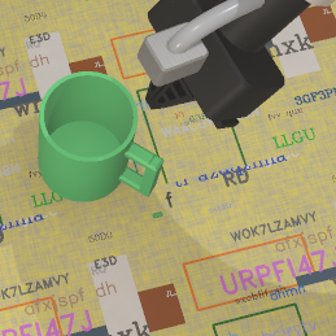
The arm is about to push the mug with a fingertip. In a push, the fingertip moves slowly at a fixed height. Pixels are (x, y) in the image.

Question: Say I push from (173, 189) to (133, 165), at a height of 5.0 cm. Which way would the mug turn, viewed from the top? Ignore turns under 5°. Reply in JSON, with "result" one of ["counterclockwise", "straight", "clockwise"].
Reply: {"result": "straight"}
